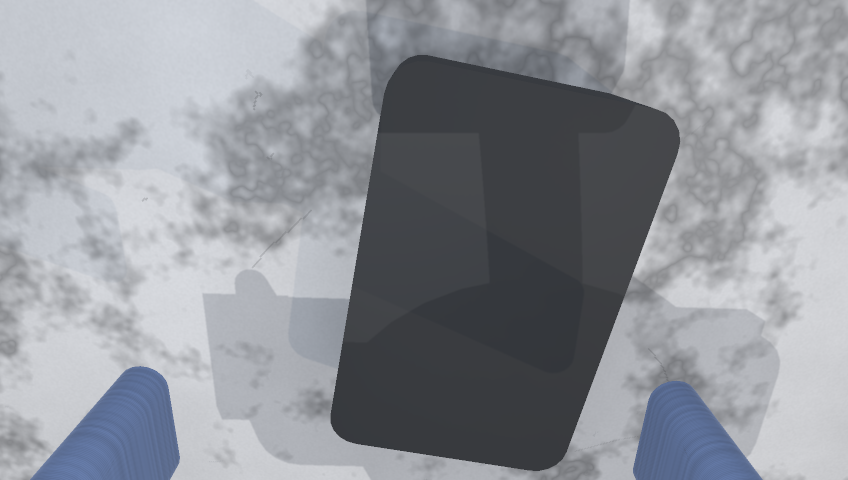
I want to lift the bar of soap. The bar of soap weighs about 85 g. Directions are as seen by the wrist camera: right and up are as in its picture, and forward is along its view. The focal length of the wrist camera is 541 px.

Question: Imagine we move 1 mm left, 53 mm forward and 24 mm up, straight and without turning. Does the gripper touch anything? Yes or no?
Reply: Yes

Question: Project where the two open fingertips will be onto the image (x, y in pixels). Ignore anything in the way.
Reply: [265, 261] and [556, 270]

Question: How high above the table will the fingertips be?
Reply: -11 mm

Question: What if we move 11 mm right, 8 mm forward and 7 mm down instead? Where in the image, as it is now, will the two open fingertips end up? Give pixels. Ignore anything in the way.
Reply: [261, 439] and [681, 449]

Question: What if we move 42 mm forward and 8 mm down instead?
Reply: [256, 395] and [570, 403]
